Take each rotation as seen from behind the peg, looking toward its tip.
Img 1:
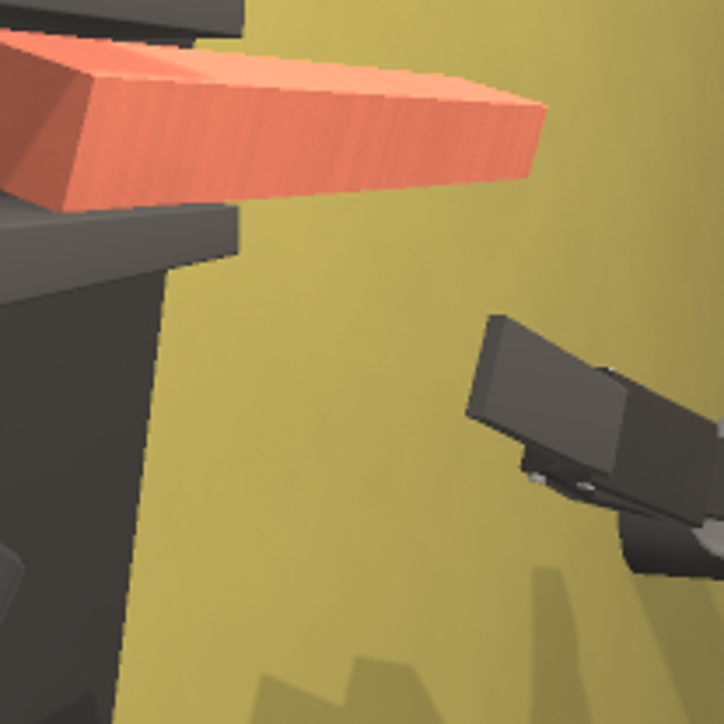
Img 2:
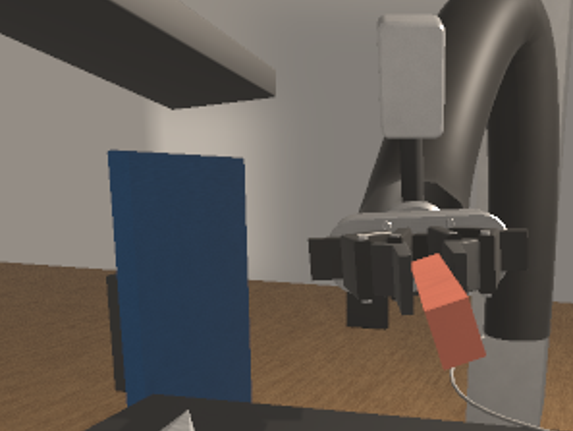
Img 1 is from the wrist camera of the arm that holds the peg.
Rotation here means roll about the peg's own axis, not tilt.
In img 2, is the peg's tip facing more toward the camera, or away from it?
toward
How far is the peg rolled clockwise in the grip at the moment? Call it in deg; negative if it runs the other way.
15.4
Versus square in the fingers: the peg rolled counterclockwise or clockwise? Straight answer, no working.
clockwise
